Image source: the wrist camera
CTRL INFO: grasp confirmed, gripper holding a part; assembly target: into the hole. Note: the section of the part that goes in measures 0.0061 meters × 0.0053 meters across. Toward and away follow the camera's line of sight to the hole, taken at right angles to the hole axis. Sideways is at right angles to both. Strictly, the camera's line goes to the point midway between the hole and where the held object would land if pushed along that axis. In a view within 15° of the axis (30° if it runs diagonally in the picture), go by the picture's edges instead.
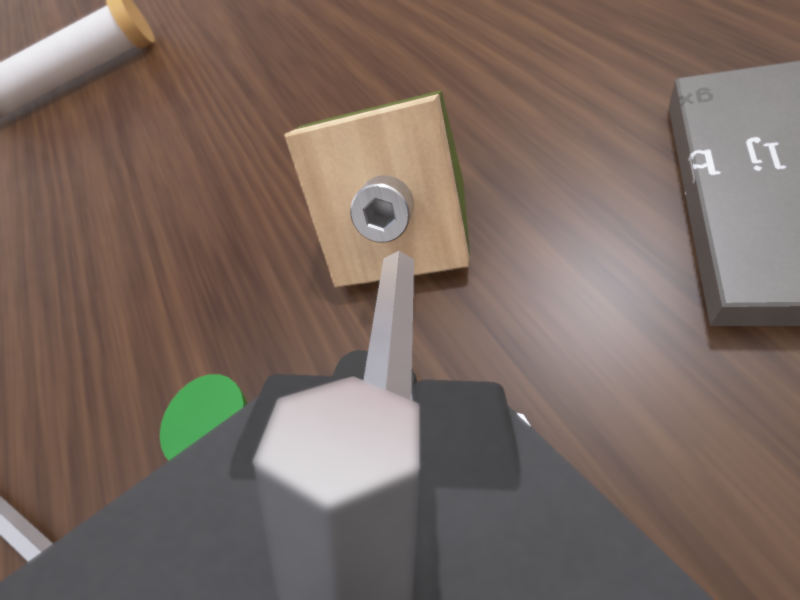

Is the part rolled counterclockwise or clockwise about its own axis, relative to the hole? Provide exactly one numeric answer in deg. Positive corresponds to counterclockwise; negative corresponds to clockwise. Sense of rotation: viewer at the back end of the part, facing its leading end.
-15
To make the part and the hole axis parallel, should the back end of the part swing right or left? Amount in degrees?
Left, 6°
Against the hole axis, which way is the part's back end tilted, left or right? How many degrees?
Right, 6°
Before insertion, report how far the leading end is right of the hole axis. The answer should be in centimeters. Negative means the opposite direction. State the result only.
0.79
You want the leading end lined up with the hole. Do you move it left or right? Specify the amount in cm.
Left, 0.79 cm
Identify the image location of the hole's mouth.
[379, 214]
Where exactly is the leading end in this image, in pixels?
[398, 266]
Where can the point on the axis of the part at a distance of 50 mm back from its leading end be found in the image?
[376, 516]
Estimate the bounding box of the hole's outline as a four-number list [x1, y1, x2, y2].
[365, 200, 393, 228]
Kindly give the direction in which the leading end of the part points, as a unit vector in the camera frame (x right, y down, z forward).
[0.03, -0.47, 0.88]
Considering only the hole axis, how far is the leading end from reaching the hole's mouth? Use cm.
2.50 cm
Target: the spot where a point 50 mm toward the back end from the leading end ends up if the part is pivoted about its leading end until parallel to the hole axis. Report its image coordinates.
[305, 509]
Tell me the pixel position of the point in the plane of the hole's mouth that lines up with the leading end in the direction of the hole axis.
[416, 220]
